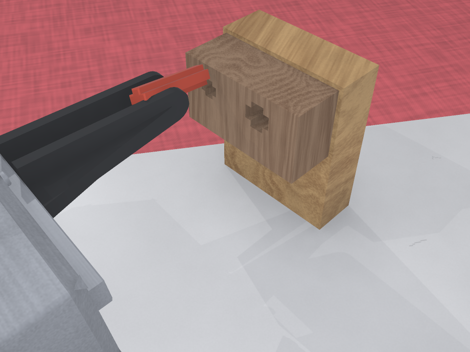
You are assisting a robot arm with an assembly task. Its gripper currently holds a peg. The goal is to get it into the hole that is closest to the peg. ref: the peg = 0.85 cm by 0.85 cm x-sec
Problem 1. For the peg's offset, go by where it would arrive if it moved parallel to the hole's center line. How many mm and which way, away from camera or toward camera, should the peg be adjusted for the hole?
5 mm away from the camera.
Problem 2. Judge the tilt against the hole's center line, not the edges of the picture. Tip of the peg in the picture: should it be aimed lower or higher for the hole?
higher
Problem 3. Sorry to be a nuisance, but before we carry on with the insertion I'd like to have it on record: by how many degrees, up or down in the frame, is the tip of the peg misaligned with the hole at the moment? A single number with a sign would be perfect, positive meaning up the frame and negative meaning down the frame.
-4°
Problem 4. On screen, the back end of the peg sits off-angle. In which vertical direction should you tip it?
Down
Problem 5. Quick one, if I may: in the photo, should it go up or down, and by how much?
Down, 7 mm
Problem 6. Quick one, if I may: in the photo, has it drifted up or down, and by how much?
Up, 7 mm
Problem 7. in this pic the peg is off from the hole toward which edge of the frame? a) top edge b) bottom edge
a
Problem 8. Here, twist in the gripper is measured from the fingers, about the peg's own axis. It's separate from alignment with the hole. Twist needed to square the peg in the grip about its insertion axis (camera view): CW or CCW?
CW
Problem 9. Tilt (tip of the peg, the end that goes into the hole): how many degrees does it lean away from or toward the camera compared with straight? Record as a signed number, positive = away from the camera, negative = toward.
16°
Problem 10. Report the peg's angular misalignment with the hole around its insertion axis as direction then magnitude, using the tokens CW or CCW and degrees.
CCW 27
